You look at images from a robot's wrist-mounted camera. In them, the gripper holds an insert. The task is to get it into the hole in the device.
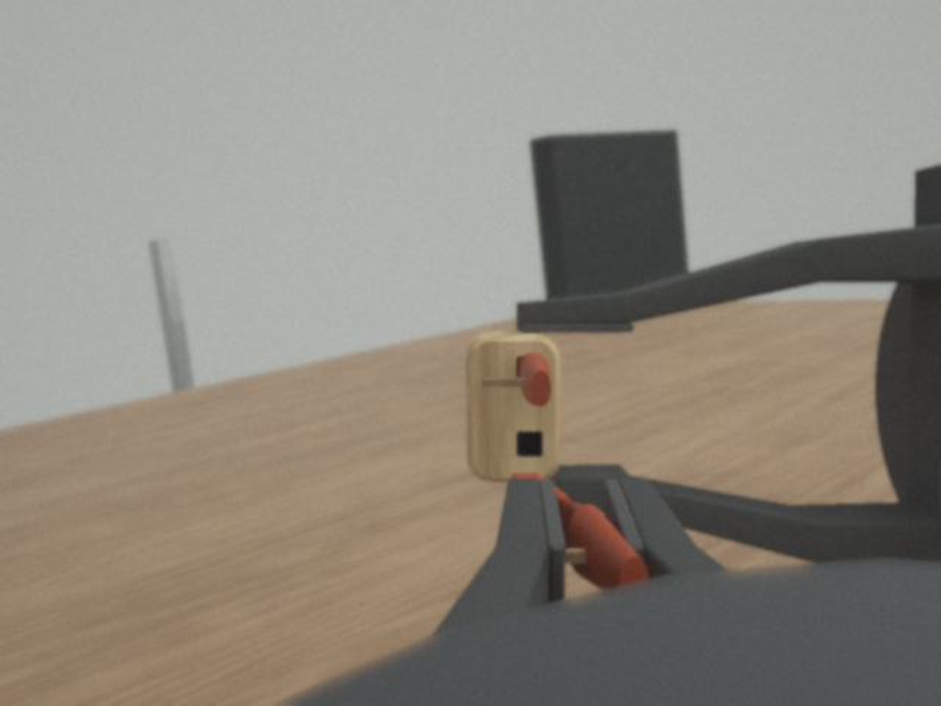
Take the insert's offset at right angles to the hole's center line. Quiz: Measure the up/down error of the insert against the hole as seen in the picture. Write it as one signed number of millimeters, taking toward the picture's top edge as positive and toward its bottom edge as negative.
-1.0 mm
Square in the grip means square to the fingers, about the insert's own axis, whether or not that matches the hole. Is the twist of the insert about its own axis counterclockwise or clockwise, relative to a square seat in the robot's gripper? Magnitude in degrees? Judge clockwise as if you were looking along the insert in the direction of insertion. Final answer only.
Counterclockwise, 0.1 degrees
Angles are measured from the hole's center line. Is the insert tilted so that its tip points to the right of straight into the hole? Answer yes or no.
no
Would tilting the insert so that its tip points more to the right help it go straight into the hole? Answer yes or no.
yes
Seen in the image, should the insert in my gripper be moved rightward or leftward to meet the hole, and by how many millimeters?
Rightward, 2.7 mm
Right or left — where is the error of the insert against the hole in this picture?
Left
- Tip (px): [524, 485]
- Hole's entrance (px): [529, 444]
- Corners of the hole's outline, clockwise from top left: [517, 431], [542, 431], [542, 456], [517, 456]
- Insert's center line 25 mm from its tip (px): [565, 522]
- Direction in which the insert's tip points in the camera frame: [-0.17, -0.06, 0.98]
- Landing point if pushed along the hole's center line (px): [516, 449]
